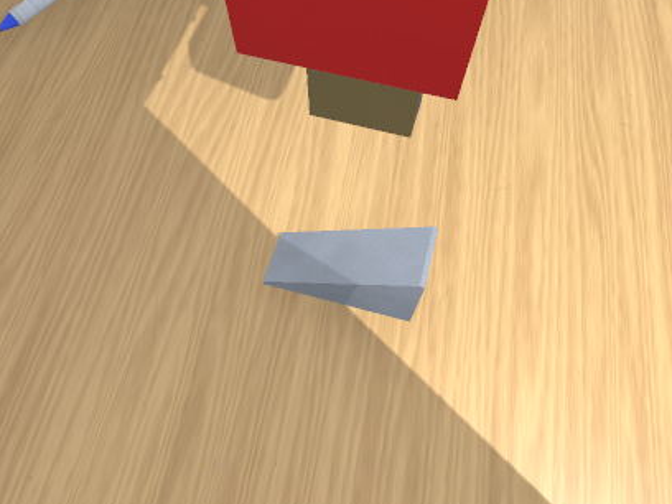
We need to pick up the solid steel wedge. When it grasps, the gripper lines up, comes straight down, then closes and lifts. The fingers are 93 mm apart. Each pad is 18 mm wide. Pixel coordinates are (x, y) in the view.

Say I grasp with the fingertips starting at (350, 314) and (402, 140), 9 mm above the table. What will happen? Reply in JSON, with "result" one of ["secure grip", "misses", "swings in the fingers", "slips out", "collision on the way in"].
{"result": "secure grip"}
